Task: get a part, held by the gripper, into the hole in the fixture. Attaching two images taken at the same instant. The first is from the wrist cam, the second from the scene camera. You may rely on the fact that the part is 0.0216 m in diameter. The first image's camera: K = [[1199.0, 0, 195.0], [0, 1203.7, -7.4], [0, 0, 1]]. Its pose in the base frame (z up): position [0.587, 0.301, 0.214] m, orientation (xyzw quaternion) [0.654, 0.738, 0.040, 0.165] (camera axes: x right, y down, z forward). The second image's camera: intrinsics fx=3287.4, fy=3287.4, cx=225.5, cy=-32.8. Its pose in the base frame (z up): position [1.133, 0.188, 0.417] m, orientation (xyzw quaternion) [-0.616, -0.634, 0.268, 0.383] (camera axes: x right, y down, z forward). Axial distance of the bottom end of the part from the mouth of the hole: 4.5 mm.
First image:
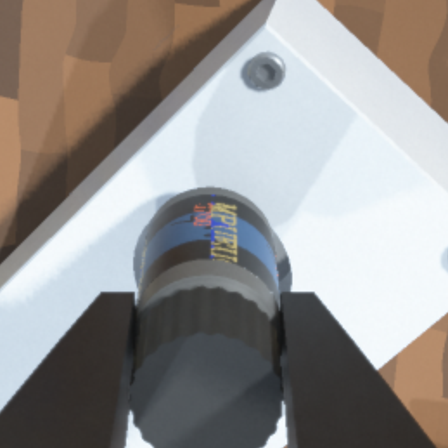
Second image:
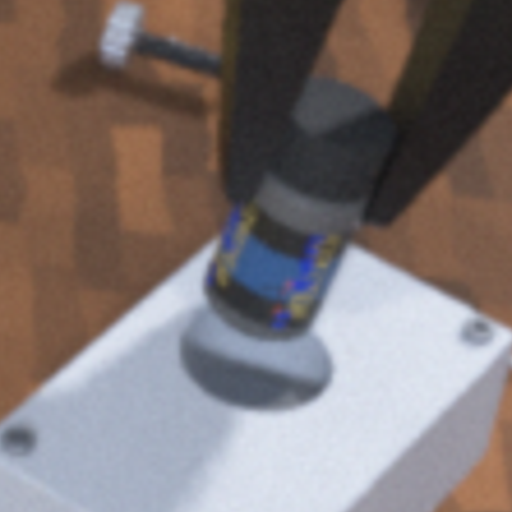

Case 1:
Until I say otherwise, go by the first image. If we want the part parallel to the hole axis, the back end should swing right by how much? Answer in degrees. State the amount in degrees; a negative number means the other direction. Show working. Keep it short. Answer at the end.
Leading end at (209, 241)
30 mm back along its center line: (207, 338)
If it were straight, that would be at (172, 338)
The difference has a component of 33.0 px right
At about 6.97 px/mm, that's 33.0 / 6.97 = 4.7 mm
Its back end leans asin(4.7 / 30) = 9° that way, so its leading end points left
=> -9
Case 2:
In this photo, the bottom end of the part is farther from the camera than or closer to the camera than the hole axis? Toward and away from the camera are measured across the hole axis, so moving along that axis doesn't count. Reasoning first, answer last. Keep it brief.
The first image: leading end at (209, 241), hole at (211, 272)
The second image: leading end at (255, 308), hole at (256, 358)
Let g be the gap along the axis, d the offset away from the first image's camera, and s the offset to the right in the first image
s ≈ -2.2 mm
In the first image it looks -4.7 mm out along the axis: 0.51 g + 0.86 d + 0.01 s = -4.7
In the second image it looks 8.7 mm out along the axis: 0.76 g - 0.65 d - 0.01 s = 8.7
Solving: g = 4.5 mm, d = -8.1 mm
=> Closer
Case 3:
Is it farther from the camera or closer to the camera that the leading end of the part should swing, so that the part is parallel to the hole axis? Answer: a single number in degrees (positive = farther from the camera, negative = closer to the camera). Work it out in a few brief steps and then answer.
Leading end at (209, 241)
30 mm back along its center line: (207, 338)
If it were straight, that would be at (172, 338)
The difference has a component of 11.5 px closer to the camera
At about 5.97 px/mm, that's 11.5 / 5.97 = 1.9 mm
Its back end leans asin(1.9 / 30) = 4° that way, so its leading end points farther from the camera
=> -4
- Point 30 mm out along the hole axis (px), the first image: (176, 371)
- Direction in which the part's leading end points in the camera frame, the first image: [0.02, -0.27, 0.96]
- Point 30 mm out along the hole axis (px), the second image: (284, 229)
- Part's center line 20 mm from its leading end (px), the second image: (291, 224)
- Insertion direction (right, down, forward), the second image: [-0.16, 0.81, 0.56]
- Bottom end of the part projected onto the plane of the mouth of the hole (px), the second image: (251, 327)
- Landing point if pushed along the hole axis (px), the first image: (214, 228)
